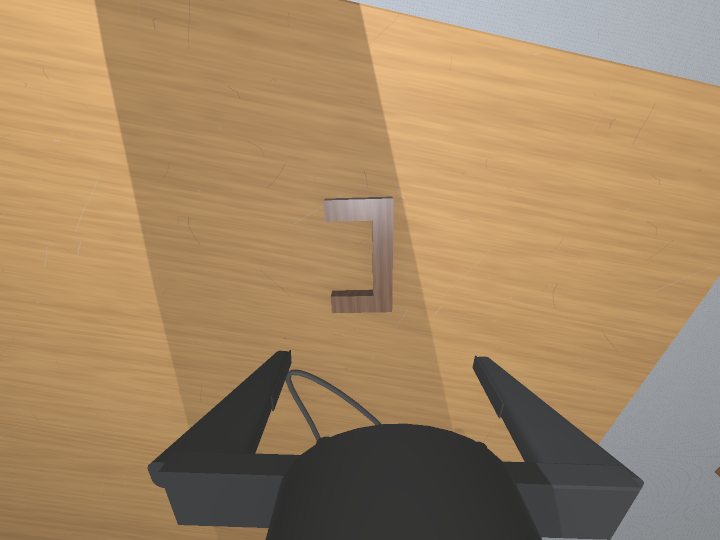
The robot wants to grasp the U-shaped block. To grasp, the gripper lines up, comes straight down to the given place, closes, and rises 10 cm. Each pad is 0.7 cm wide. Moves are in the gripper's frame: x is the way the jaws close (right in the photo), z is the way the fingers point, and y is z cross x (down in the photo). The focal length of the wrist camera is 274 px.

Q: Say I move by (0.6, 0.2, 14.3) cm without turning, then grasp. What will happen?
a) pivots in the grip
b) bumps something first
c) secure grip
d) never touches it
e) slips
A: c

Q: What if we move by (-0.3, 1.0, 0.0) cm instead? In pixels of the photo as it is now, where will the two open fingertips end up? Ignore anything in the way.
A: (285, 374) and (462, 379)

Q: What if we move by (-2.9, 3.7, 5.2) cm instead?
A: (272, 349) and (392, 353)

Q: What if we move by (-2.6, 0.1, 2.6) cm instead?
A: (254, 325) and (405, 329)

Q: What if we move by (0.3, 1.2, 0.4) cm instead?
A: (301, 371) and (471, 376)

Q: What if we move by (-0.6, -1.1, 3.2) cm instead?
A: (293, 301) and (443, 305)

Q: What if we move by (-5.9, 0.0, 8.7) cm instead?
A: (241, 277) and (350, 280)

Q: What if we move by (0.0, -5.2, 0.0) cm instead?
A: (281, 243) and (497, 249)

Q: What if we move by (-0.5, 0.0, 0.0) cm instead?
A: (280, 355) and (462, 361)
